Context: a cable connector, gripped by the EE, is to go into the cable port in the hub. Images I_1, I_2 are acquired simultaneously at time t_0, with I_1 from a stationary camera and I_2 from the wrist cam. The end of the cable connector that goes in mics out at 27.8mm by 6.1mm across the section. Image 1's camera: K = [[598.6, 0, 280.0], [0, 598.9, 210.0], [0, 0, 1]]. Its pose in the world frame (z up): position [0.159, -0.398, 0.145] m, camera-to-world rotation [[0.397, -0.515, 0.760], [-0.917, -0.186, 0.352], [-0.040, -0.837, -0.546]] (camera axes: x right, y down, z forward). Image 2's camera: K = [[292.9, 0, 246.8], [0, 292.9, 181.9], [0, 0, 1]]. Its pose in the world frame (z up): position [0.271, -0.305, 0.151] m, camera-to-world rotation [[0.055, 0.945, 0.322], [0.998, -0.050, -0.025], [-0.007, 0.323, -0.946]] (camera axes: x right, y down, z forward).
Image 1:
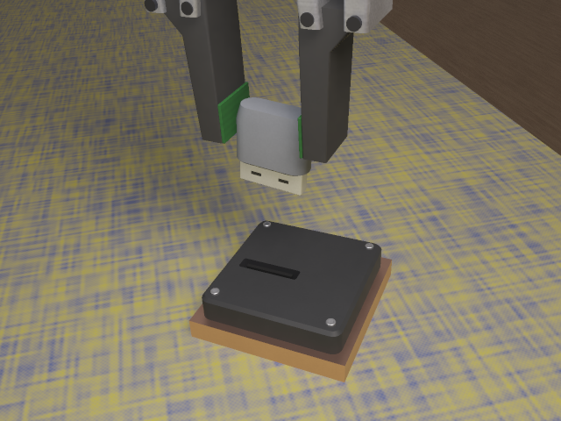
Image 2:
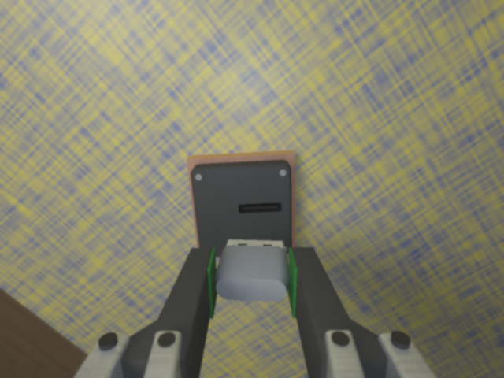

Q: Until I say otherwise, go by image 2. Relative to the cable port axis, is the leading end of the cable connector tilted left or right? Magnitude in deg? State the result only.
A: 4° right
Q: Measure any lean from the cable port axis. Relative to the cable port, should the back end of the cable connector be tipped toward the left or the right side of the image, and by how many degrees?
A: Toward the right side, 4 degrees
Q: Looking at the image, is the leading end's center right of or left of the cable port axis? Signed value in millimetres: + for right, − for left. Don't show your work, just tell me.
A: -3.8
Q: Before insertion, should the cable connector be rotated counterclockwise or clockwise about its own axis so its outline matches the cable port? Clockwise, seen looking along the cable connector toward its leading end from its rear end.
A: Counterclockwise
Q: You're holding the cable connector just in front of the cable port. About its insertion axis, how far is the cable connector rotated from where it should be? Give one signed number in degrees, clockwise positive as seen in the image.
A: +2°
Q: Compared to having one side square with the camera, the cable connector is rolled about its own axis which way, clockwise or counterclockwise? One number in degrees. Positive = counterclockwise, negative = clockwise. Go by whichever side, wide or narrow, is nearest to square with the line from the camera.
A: 6
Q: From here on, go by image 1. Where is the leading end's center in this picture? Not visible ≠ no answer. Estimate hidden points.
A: [272, 183]
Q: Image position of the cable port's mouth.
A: [269, 268]
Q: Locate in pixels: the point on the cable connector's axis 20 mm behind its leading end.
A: [274, 139]
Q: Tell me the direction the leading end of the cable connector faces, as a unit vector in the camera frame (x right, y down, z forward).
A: [-0.03, 0.82, 0.57]
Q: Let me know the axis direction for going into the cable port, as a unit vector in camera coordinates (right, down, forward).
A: [0.04, 0.84, 0.55]
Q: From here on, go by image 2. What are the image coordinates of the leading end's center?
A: [255, 245]
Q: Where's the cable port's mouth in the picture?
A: [260, 208]
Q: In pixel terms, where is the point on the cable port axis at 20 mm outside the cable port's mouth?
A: [261, 221]
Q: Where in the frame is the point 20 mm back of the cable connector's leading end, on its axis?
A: [253, 269]
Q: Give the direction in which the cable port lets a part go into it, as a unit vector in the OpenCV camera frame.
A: [0.01, -0.32, 0.95]
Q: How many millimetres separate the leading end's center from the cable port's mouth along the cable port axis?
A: 45.2 mm
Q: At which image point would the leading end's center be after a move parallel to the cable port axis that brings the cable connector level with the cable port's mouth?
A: [254, 208]
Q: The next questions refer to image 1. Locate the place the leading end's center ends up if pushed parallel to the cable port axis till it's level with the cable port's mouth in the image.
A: [277, 270]
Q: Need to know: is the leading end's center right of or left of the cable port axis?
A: Right
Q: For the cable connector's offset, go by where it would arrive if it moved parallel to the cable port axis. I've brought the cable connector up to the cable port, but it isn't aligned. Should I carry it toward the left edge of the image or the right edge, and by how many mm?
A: The left edge, 3.6 mm
